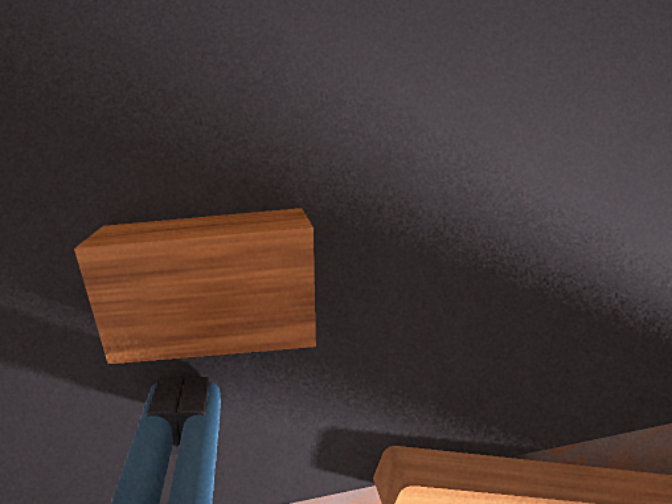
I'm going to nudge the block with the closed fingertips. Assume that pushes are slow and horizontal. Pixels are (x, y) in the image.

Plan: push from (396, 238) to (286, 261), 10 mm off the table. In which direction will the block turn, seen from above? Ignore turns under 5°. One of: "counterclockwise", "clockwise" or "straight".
straight
